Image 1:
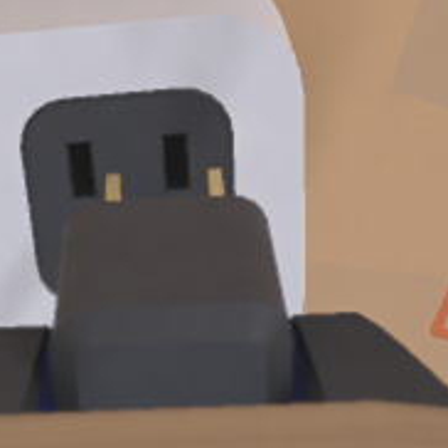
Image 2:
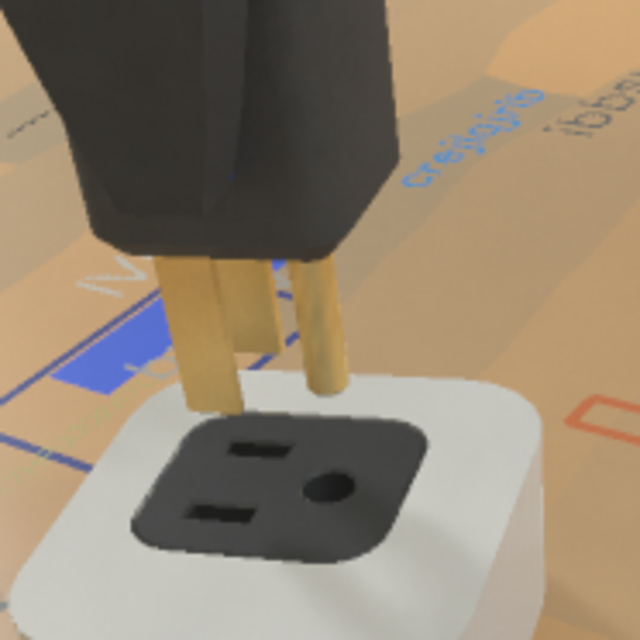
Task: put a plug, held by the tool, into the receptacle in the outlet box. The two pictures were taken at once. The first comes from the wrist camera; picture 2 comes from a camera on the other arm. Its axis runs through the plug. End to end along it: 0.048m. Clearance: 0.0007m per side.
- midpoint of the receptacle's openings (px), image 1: [131, 203]
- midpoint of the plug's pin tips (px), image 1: [165, 231]
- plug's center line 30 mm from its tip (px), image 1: [170, 350]
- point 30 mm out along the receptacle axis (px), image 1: [129, 310]
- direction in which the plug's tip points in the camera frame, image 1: [0.04, -0.56, 0.83]
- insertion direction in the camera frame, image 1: [0.04, -0.56, 0.83]
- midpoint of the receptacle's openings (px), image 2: [280, 481]
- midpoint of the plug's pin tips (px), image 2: [280, 384]
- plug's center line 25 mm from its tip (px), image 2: [240, 155]
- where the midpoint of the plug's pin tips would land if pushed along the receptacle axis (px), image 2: [293, 459]
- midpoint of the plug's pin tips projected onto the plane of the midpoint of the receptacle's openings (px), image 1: [164, 200]
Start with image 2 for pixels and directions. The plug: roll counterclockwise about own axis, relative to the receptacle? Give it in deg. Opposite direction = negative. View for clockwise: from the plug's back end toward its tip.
-2
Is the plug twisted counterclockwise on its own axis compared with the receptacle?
no
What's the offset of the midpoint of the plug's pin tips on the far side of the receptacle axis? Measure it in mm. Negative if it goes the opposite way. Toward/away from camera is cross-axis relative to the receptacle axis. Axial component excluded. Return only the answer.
4
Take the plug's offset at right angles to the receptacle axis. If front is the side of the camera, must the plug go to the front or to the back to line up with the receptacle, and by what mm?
To the front, 4 mm.
